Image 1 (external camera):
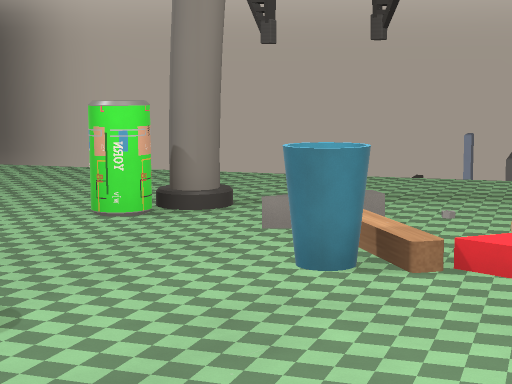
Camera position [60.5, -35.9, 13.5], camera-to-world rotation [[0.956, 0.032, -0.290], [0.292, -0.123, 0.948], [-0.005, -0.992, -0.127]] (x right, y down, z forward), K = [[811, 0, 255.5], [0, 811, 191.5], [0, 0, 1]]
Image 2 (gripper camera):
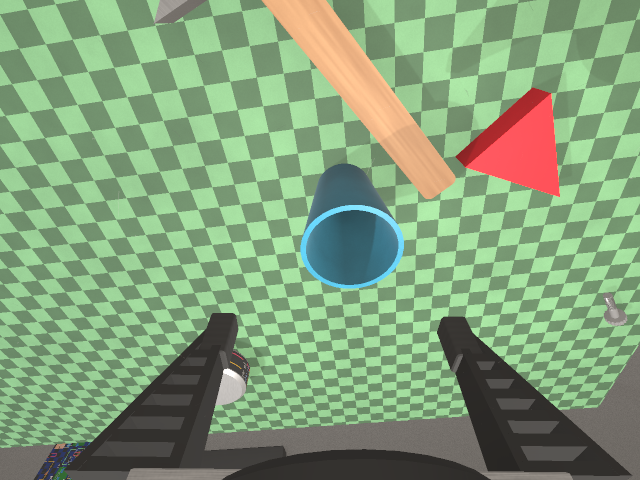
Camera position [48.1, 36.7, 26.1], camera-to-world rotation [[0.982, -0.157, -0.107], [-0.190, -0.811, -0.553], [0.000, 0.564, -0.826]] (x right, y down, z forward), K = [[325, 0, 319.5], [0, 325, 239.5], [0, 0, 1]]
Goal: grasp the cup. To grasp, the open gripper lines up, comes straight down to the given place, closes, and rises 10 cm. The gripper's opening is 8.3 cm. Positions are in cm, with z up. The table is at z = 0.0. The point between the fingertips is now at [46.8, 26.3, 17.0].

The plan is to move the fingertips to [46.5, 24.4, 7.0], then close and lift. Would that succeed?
No
